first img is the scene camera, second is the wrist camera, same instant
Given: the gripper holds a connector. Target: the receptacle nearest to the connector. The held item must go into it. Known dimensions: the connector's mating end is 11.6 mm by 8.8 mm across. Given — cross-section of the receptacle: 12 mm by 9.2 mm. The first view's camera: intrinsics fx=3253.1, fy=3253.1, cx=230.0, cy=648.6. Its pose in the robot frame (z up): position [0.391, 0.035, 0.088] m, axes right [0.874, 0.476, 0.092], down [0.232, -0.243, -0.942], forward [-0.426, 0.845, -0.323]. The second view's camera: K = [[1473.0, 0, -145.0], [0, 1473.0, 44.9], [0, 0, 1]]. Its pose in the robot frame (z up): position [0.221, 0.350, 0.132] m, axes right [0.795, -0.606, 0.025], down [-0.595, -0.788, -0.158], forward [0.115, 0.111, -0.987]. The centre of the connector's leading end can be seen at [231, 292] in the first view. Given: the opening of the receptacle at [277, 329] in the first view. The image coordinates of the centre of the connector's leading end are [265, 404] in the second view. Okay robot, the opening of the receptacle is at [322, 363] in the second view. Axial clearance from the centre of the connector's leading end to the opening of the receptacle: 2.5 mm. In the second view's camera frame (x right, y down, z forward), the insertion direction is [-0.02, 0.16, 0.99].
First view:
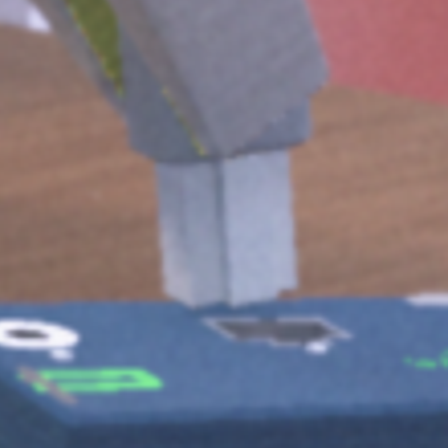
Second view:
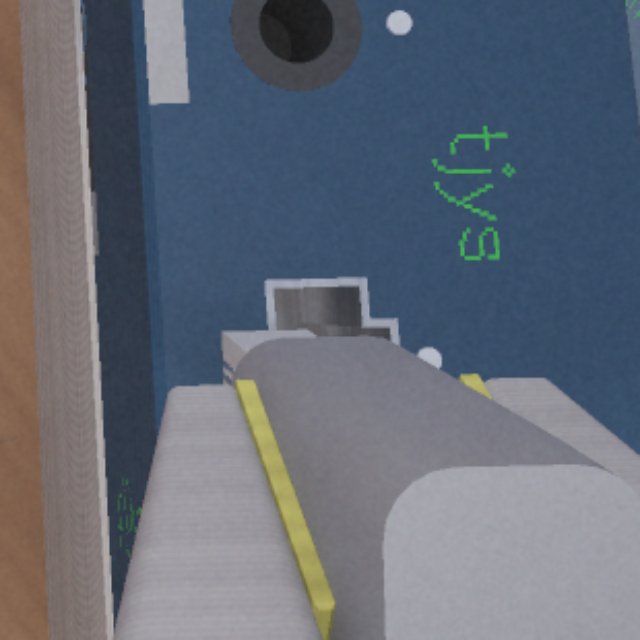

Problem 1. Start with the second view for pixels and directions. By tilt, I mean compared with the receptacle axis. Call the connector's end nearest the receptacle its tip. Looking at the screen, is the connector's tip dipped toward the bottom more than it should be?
No
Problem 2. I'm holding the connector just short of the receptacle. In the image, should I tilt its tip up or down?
Down
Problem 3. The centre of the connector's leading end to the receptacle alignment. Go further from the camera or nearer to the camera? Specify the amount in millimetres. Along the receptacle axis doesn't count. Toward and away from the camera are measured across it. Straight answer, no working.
further, 4.6 mm
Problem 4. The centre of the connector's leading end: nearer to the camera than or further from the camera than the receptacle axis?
nearer
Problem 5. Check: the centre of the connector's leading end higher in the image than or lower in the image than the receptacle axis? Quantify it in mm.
lower, 4.1 mm
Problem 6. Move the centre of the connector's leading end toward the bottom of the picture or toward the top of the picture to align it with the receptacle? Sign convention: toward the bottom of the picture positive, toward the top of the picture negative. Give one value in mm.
-4.1
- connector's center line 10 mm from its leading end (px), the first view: [224, 195]
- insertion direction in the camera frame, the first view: [-0.09, 0.94, 0.32]
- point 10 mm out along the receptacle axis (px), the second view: [368, 370]
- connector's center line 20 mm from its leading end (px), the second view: [348, 482]
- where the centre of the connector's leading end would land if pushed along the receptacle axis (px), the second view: [256, 402]
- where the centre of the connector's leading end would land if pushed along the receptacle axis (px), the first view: [228, 316]
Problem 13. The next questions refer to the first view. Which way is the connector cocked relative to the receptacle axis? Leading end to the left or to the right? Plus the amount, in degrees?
right, 9°
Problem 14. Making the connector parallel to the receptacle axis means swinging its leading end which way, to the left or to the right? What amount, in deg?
left, 9°
